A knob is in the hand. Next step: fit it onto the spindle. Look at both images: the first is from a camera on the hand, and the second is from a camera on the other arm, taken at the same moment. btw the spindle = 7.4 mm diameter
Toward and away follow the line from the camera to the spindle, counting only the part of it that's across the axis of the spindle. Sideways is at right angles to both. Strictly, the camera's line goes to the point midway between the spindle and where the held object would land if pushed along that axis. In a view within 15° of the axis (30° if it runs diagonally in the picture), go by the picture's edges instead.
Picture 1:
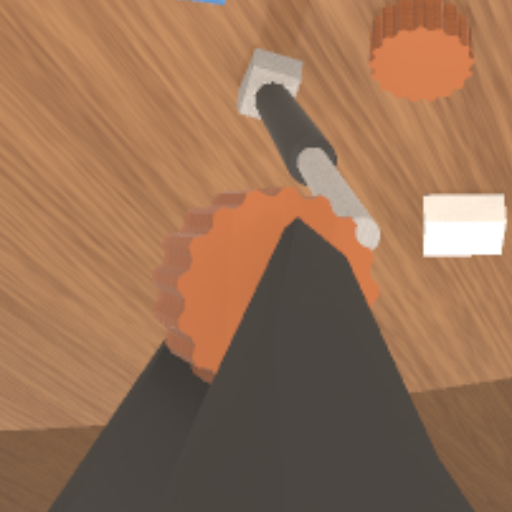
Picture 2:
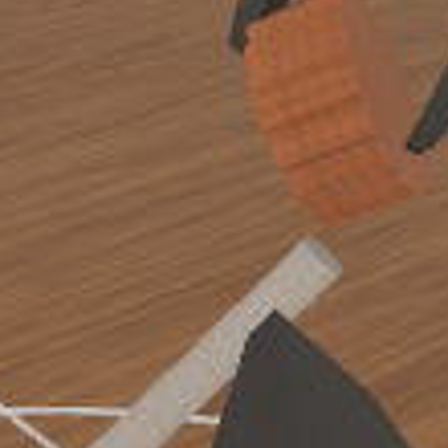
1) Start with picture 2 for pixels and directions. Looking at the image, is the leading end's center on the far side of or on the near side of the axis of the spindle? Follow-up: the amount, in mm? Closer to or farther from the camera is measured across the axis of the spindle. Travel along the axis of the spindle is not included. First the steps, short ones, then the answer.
Picture 2: leading end at x=294, y=124, spindle at x=324, y=255
Picture 1: leading end at x=247, y=289, spindle at x=360, y=236
Let g be the gap along the axis, d the offset away from picture 2's camera, and s the offset downward in picture 2
s ≈ -17.2 mm
In picture 2 it looks 10.6 mm out along the axis: 0.97 g + 0.26 d + 0.01 s = 10.6
In picture 1 it looks -2.8 mm out along the axis: 0.4 g - 0.85 d - 0.34 s = -2.8
Solving: g = 7.4 mm, d = 13.7 mm
Answer: Far side, 13.7 mm
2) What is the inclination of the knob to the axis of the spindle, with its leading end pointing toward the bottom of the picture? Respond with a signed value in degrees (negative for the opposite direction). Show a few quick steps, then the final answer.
Leading end at x=294, y=124
10 mm back along its center line: x=353, y=101
If it were straight, that would be at x=340, y=78
The difference has a component of 26.0 px toward the bottom of the picture
At about 6.6 px/mm, that's 26.0 / 6.6 = 3.9 mm
Its tail end leans asin(3.9 / 10) = 23° that way, so its leading end points toward the top of the picture
Answer: -23
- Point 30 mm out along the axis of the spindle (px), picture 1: x=403, y=304
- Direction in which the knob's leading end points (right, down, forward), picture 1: [-0.44, 0.07, 0.89]
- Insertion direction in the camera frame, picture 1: [-0.18, -0.24, 0.96]
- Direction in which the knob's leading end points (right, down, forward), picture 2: [-0.88, 0.31, 0.37]
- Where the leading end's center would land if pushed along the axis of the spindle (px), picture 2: x=260, y=158
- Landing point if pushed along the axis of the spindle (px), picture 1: x=244, y=272
